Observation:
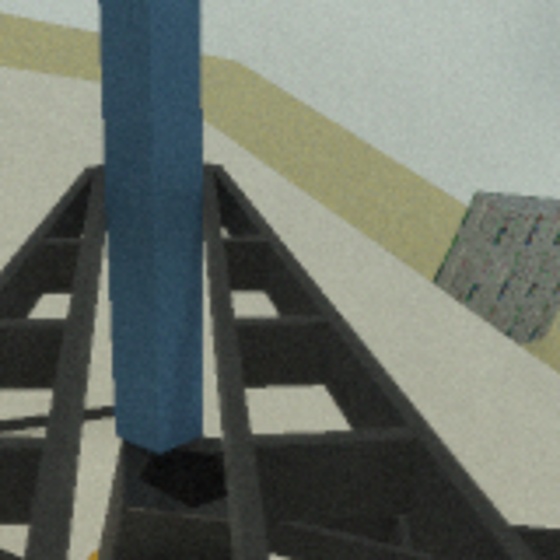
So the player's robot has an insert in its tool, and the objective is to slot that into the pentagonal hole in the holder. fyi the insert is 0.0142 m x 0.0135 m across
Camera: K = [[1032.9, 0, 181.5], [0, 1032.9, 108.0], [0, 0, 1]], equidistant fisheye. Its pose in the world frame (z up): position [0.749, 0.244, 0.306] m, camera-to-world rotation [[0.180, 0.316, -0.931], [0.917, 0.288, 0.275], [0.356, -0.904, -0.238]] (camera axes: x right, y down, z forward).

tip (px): (159,427)
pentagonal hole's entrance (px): (189,472)
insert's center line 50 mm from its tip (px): (152,139)
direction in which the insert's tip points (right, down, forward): [0.01, 0.96, 0.28]
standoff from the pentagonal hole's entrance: 1.7 mm
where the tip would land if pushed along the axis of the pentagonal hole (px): (157,436)
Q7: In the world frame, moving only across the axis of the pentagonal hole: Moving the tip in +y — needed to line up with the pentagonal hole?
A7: yes
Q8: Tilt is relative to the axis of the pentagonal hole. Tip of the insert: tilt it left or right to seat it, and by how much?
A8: Left by 12°
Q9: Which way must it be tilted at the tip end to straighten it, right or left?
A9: left
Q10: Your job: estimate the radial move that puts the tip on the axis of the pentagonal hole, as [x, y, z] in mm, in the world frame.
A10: [9.6, 3.6, 0.6]
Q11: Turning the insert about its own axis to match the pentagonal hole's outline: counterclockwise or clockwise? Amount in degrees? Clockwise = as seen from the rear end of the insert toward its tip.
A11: counterclockwise, 2°
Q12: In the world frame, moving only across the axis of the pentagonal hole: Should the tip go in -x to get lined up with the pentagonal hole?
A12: no
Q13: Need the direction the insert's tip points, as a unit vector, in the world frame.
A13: [0.04, 0.36, -0.93]
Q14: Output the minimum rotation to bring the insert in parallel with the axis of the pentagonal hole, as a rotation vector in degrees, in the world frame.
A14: [-11, 3, 0]
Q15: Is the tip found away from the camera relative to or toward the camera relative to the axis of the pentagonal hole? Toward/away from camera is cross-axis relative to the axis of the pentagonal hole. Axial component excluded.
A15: away
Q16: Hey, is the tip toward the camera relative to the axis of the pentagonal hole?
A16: no
